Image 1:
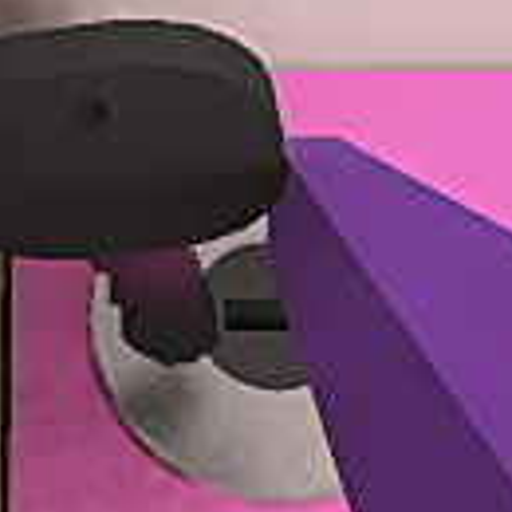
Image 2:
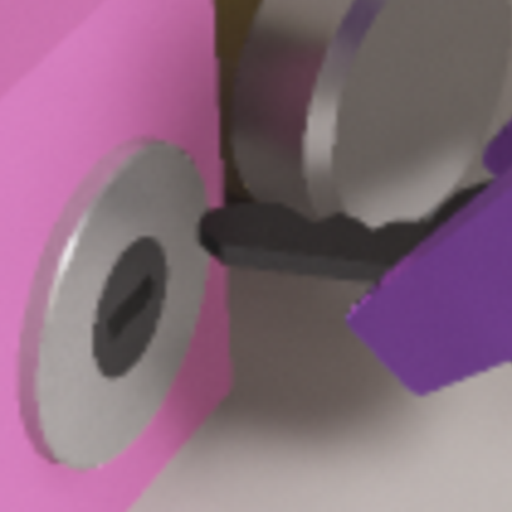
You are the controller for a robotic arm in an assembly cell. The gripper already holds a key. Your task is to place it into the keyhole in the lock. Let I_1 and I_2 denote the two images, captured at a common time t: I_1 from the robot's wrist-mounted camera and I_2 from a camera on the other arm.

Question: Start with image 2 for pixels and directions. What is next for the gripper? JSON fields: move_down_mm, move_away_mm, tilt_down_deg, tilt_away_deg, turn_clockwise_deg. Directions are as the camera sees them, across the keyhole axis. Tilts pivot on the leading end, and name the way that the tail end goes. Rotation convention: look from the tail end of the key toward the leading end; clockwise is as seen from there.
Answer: {"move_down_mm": 8.8, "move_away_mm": -3.4, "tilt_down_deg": 9, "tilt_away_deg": -11, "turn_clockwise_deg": 0}
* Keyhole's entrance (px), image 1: (271, 314)
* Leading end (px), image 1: (178, 351)
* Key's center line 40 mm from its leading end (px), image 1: (75, 89)
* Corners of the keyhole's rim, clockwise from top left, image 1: (223, 299), (317, 298), (321, 330), (225, 331)
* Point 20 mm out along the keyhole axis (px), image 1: (303, 197)
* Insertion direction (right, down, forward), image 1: [-0.05, 0.62, 0.79]
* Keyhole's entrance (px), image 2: (130, 307)
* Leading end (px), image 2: (201, 227)
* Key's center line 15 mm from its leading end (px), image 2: (361, 247)
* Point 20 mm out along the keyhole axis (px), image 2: (327, 365)
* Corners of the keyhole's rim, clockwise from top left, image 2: (151, 271), (152, 296), (108, 344), (107, 319)
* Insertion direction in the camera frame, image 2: [-0.89, -0.22, 0.40]
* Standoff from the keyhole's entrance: 0.0030 m
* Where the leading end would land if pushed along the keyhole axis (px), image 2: (172, 219)
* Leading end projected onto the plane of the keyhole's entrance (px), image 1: (176, 366)
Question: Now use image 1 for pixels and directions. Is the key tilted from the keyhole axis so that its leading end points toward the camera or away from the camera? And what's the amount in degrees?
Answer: Away, 4°
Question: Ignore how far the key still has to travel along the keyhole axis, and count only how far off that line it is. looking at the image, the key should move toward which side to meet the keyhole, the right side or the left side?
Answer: the right side
